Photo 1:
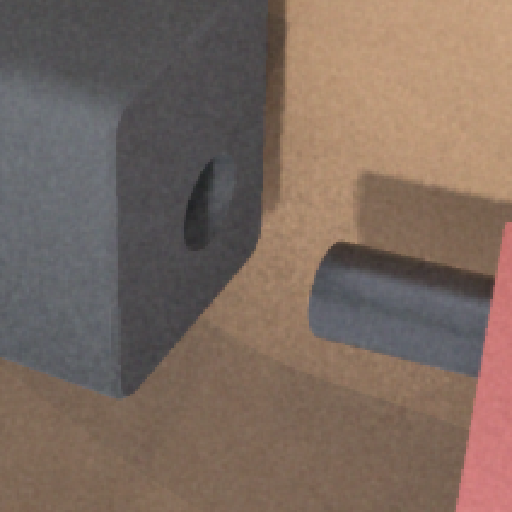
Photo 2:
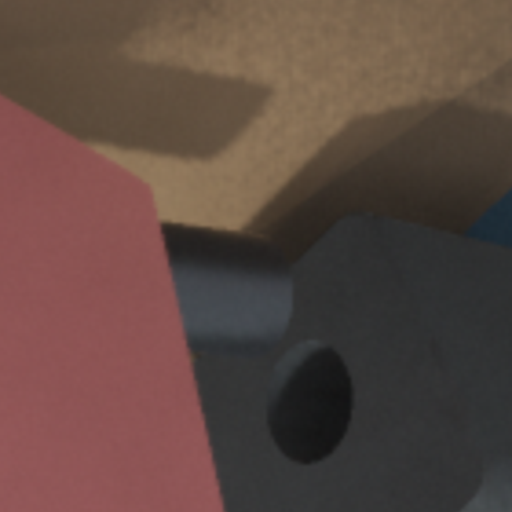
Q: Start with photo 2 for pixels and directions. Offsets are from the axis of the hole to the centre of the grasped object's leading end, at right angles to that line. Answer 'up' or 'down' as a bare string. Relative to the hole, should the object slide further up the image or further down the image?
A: down

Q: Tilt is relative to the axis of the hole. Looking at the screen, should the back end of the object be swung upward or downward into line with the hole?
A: upward

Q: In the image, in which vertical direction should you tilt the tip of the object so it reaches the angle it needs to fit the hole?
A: Down

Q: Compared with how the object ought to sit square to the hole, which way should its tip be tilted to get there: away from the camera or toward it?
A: Away from the camera

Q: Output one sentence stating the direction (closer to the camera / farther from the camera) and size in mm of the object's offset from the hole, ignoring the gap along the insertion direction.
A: The object is 3.7 mm closer to the camera.

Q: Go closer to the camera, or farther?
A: Farther.

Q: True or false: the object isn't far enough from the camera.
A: True
